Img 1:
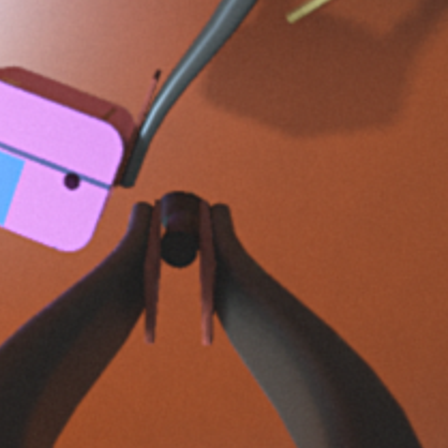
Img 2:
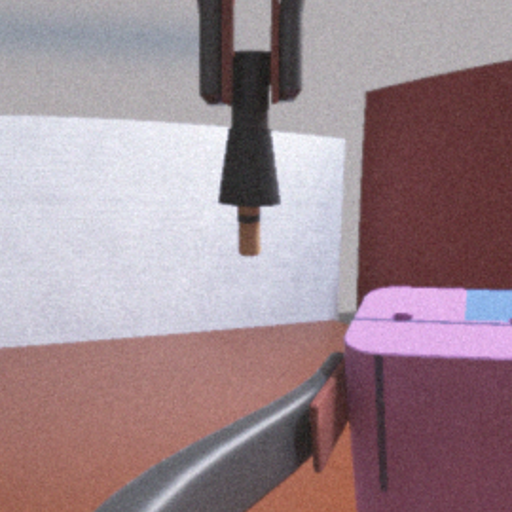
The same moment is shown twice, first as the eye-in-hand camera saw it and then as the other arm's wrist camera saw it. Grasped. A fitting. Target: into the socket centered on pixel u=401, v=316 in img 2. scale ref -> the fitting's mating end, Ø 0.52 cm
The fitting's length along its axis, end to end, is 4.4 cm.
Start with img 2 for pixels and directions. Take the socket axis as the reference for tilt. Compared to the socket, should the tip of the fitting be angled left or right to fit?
Right.
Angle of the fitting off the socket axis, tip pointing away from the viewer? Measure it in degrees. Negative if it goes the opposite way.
0
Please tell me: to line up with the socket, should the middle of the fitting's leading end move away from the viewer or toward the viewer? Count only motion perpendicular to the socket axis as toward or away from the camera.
Away
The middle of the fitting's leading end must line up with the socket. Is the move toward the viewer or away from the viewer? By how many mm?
Away, 2 mm
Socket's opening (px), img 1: (71, 181)
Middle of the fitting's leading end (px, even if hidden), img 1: (189, 200)
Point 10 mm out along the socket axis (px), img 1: (65, 188)
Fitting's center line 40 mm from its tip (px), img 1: (180, 243)
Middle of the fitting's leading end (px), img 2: (249, 254)
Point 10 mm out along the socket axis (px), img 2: (401, 277)
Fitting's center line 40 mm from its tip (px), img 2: (251, 71)
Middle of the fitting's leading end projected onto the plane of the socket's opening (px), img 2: (256, 328)
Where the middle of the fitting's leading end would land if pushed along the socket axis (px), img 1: (188, 186)
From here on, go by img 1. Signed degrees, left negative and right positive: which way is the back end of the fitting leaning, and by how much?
-3°
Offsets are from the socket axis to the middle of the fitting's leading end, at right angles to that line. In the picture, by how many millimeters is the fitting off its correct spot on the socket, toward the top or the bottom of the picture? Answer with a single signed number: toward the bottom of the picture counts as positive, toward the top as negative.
+1 mm
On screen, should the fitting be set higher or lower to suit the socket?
higher
